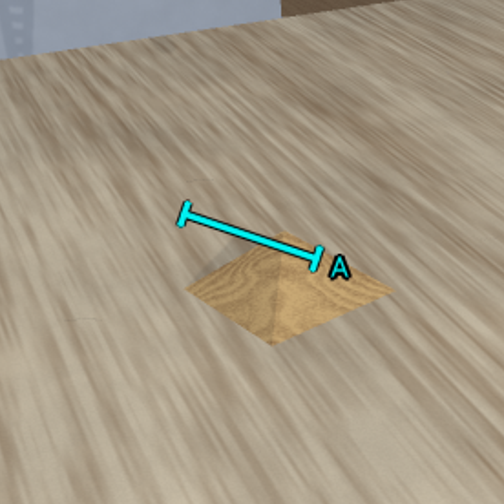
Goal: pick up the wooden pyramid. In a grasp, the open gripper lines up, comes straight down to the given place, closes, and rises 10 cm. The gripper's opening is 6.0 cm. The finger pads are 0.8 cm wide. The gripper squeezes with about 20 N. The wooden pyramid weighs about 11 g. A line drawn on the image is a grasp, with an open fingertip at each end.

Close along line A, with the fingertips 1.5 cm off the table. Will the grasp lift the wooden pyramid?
No
